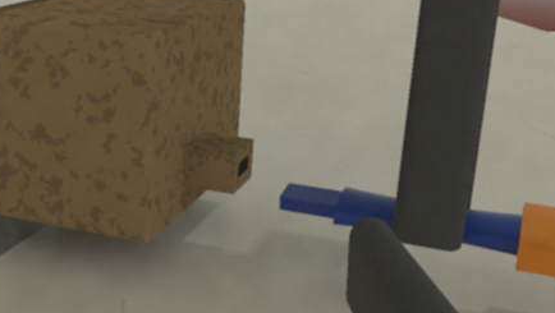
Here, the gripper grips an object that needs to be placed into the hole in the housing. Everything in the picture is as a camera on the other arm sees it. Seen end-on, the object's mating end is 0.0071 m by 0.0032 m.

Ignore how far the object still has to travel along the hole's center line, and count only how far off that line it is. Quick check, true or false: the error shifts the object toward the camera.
True
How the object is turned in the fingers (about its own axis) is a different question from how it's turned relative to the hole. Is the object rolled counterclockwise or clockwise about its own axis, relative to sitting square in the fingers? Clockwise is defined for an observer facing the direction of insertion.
counterclockwise
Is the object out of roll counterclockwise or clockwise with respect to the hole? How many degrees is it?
counterclockwise, 7°
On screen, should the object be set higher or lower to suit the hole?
higher
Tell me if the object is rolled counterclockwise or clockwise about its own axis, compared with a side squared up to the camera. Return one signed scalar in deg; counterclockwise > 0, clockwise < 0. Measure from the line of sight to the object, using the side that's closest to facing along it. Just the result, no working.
28
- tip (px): [283, 195]
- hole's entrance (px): [243, 166]
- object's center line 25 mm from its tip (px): [397, 214]
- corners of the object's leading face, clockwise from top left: [288, 182], [288, 195], [278, 209], [279, 196]
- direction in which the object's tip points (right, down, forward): [-0.95, -0.14, 0.29]
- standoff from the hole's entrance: 11.8 mm
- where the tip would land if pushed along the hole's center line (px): [232, 187]
